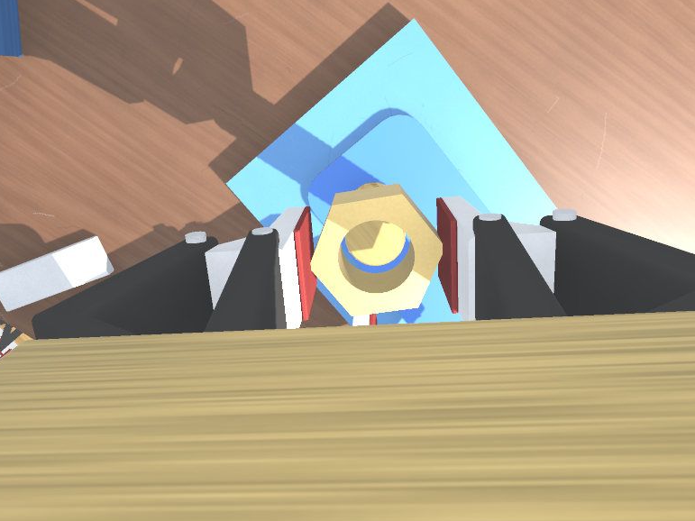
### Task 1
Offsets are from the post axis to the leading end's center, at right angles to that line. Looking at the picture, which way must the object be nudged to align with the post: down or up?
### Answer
Down
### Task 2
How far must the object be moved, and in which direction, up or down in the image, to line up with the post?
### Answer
3.0 mm down
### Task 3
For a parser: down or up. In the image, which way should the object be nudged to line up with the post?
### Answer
down
